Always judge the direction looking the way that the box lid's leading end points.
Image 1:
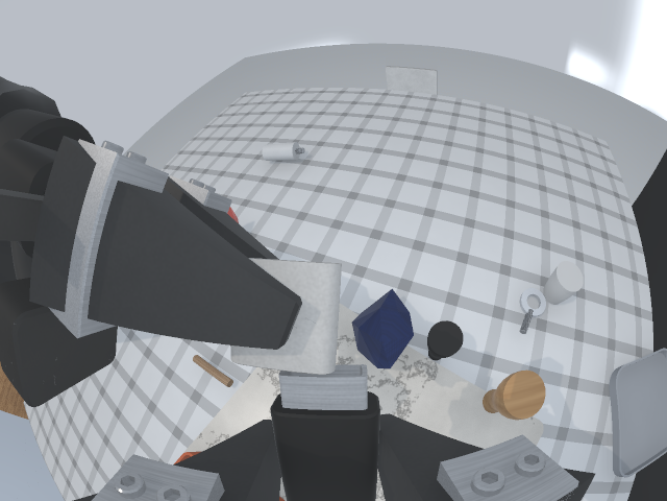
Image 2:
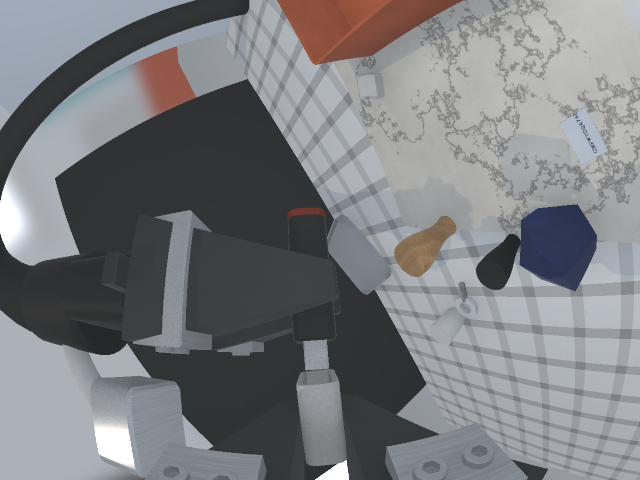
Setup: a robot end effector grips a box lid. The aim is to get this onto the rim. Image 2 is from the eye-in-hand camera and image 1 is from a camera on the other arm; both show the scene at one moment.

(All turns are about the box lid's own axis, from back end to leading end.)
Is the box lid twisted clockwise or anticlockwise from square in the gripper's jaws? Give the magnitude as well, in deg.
0°

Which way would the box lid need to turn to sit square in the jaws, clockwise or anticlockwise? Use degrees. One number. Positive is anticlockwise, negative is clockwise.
0
